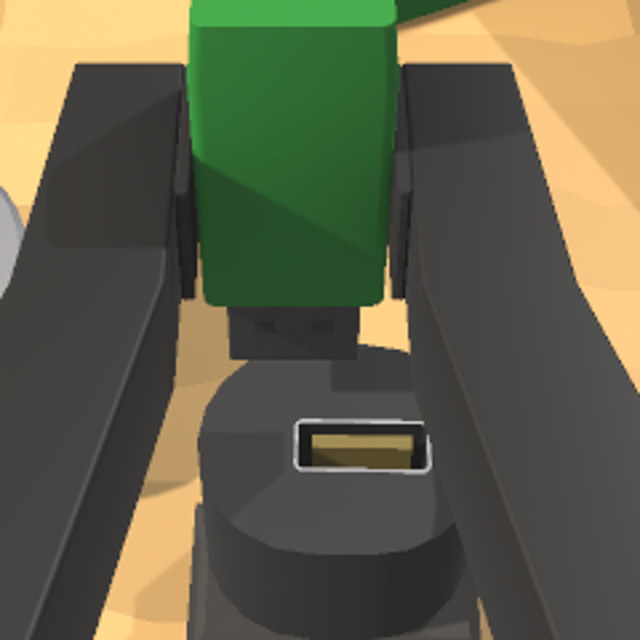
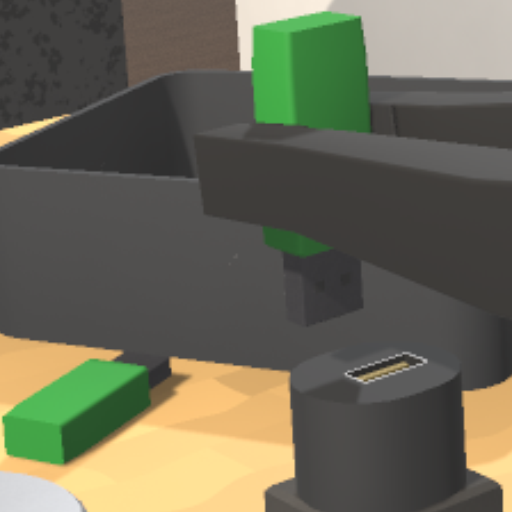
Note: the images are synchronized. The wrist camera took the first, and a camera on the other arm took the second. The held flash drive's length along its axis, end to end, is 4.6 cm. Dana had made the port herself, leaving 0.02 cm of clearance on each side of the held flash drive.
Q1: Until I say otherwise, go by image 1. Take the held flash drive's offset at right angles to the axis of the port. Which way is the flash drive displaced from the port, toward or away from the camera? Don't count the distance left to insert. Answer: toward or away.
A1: away
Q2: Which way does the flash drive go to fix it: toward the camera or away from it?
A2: Toward the camera, 5.7 mm.
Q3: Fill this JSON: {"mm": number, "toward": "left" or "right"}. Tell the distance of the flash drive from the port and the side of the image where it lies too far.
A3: {"mm": 6.8, "toward": "left"}
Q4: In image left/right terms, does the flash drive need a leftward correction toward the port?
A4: No
